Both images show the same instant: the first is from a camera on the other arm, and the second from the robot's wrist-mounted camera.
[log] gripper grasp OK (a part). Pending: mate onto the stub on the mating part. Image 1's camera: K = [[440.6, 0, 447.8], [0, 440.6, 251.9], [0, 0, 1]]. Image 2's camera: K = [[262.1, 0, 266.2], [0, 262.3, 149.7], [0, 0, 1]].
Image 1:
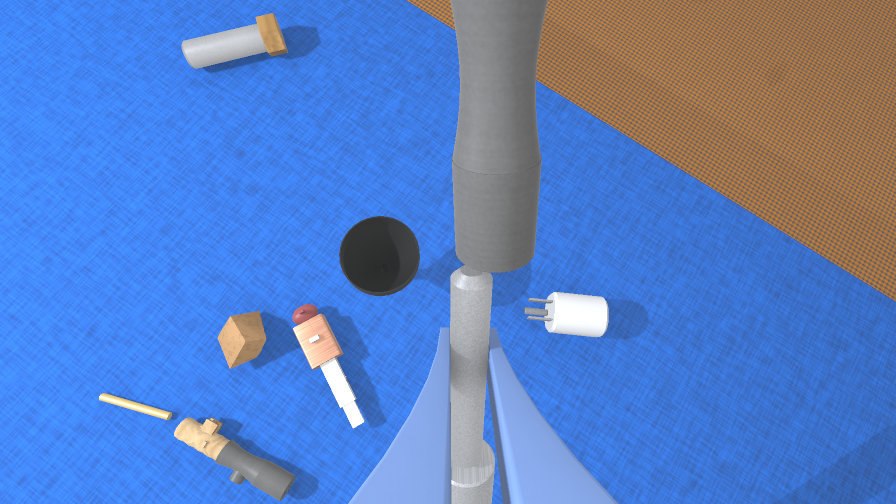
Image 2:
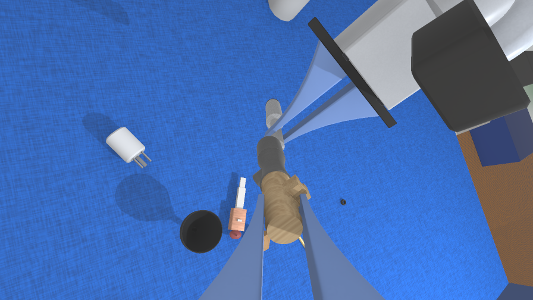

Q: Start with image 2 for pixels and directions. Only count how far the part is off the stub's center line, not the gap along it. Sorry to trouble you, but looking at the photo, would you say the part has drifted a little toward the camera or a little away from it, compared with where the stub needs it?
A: toward

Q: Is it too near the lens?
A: Yes

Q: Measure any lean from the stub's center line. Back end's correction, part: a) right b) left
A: b

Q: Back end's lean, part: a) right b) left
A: a

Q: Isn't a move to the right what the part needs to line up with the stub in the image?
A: Yes
